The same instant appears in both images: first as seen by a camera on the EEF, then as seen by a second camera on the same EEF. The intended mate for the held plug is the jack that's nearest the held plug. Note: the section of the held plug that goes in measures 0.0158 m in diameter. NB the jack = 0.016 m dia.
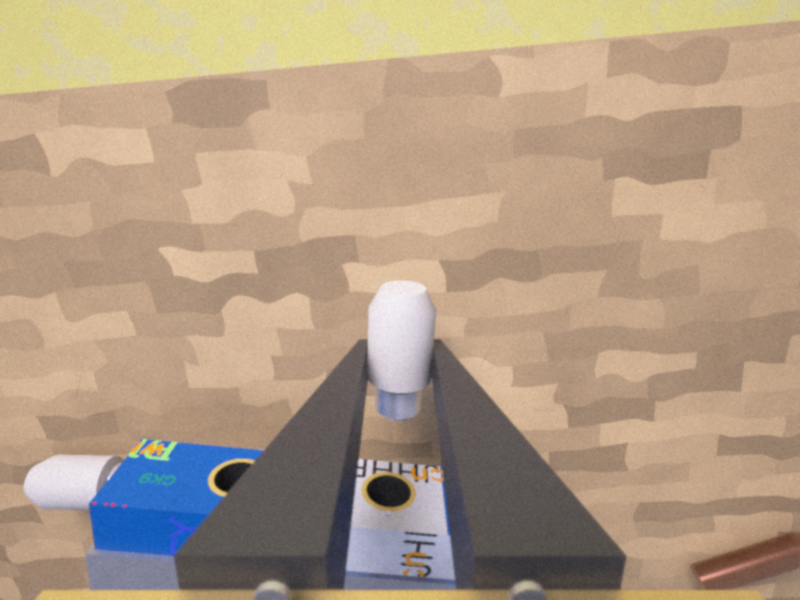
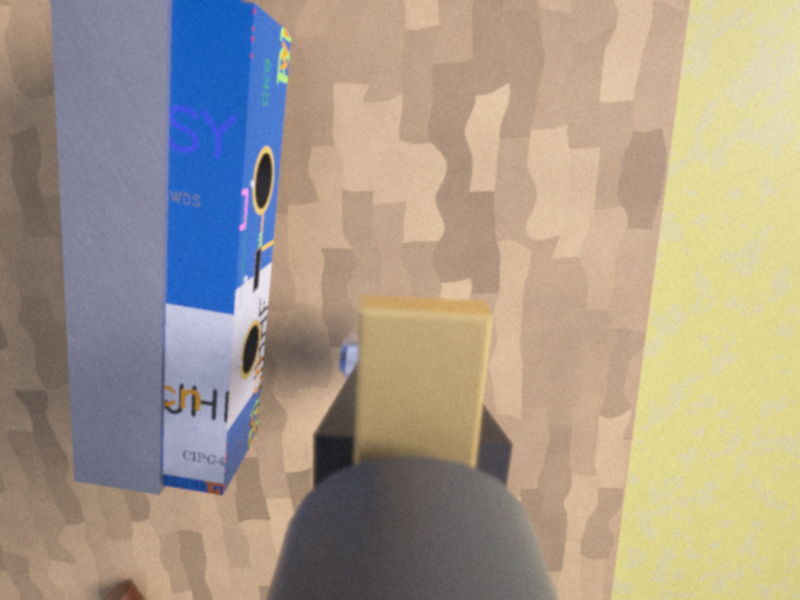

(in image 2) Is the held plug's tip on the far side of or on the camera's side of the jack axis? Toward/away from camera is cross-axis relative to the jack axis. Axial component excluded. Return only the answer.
far side
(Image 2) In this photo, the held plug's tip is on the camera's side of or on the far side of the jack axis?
far side
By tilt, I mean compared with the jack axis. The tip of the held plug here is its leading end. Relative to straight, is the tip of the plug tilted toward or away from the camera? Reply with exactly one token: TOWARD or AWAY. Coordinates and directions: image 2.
AWAY
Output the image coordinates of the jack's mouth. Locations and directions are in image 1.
(388, 490)
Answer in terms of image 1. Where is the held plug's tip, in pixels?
(397, 412)
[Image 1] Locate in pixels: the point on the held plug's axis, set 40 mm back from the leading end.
(402, 303)
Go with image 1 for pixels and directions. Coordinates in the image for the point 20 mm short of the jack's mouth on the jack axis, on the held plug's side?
(394, 443)
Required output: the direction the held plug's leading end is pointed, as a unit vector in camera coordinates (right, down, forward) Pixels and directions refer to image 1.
[-0.04, 0.94, 0.35]
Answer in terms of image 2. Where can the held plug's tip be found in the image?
(342, 355)
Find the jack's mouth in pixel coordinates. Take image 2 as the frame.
(251, 349)
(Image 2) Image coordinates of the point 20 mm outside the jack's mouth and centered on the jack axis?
(313, 359)
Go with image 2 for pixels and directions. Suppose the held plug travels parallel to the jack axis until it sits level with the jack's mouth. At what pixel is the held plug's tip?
(257, 341)
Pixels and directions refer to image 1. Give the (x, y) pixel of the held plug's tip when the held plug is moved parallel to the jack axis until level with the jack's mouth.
(389, 478)
